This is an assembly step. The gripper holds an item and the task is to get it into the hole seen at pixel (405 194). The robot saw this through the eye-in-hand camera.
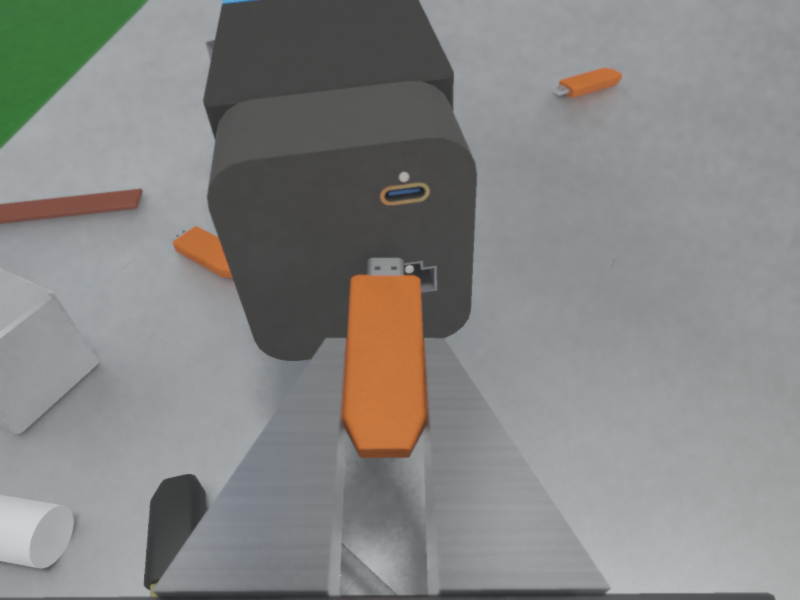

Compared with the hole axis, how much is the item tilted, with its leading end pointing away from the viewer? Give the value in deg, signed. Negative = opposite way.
-5
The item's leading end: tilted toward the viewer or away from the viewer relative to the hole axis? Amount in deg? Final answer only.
toward, 5°
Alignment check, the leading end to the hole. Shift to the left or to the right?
right
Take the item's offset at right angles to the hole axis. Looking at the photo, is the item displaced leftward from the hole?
Yes
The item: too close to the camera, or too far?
Too far
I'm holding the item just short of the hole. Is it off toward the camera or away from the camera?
It's off away from the camera.
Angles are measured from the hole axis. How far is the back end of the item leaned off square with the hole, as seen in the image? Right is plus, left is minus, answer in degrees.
-9°
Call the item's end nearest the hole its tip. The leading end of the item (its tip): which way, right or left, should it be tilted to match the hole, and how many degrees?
Left, 9°
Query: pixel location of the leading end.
[385, 261]
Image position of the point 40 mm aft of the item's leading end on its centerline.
[384, 420]
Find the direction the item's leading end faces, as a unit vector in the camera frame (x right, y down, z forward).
[-0.01, -0.78, 0.63]
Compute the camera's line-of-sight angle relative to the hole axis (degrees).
36°
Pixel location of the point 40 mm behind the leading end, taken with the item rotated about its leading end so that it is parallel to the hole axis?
[413, 405]
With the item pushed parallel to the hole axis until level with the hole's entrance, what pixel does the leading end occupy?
[384, 254]
